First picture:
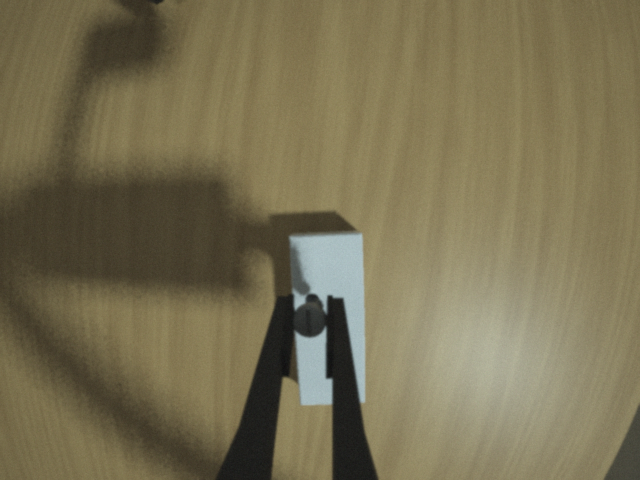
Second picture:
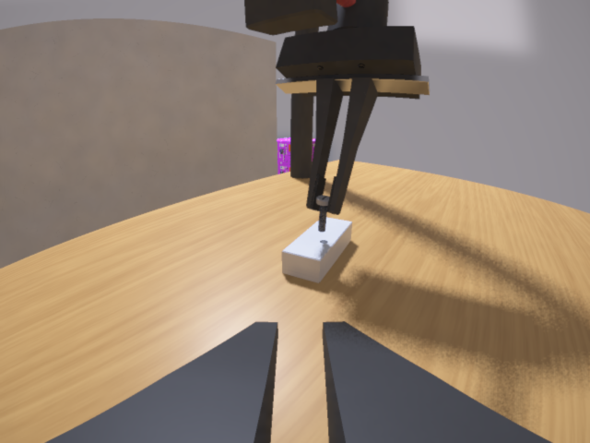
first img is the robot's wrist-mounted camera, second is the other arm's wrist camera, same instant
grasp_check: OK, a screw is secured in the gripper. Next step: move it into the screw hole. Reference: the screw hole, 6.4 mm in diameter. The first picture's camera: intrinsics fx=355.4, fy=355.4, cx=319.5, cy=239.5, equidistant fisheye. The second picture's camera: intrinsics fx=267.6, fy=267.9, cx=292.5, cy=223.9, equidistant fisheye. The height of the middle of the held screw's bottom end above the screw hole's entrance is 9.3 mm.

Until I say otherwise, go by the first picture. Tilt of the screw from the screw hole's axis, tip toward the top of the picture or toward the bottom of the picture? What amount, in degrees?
Down, 4°
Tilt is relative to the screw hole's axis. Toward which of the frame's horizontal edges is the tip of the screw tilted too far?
Toward the bottom edge
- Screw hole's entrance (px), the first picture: (312, 300)
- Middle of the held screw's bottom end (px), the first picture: (316, 305)
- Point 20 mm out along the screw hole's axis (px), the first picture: (310, 313)
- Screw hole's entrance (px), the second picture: (323, 241)
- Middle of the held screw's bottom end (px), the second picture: (321, 230)
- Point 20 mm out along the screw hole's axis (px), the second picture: (324, 217)
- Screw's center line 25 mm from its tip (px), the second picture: (324, 200)
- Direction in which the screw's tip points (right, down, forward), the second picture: [-0.02, 0.88, 0.47]
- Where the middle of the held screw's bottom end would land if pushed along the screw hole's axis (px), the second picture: (321, 241)
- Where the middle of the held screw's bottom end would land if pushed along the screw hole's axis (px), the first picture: (317, 299)
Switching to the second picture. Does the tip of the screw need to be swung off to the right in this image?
Yes.
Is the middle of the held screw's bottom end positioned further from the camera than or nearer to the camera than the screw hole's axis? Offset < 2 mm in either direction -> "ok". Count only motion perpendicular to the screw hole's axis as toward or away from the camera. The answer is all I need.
ok
